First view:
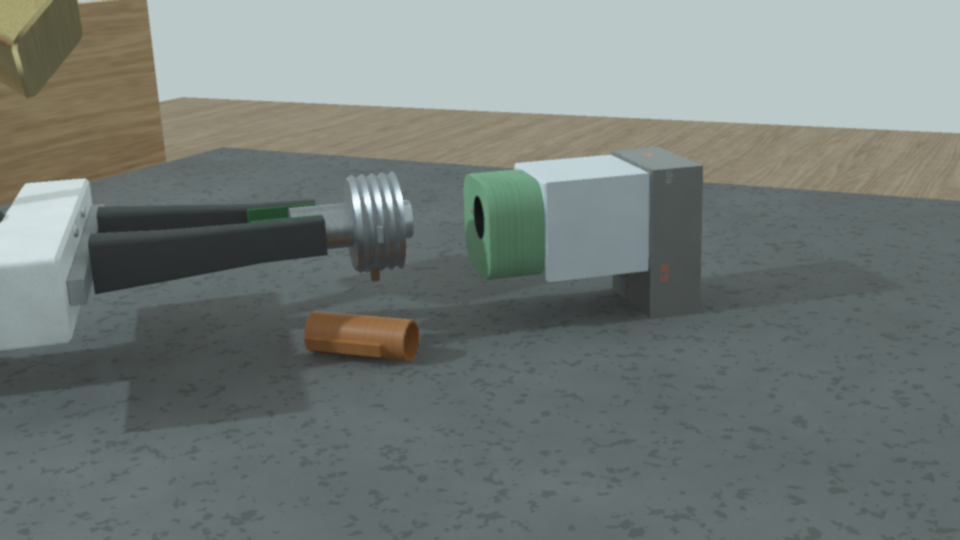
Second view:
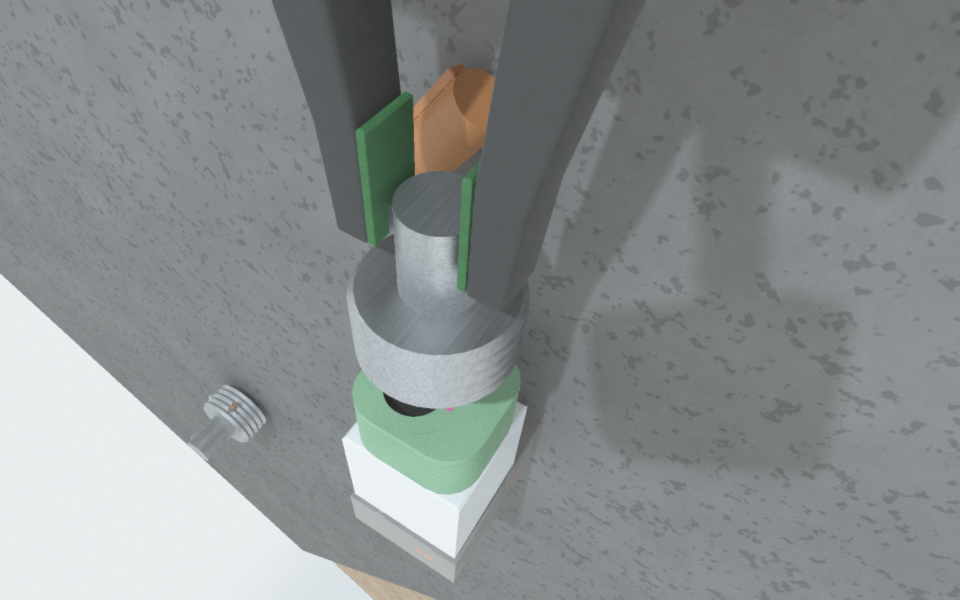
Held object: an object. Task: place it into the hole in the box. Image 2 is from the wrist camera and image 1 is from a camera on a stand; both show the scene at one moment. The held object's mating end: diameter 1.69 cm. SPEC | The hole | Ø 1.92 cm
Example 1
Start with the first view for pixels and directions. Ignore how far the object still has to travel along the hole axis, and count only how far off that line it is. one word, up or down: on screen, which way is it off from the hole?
up
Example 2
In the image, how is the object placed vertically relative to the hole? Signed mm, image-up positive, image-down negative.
+2.2 mm
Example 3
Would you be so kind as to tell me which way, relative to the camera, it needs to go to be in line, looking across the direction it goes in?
Toward the camera
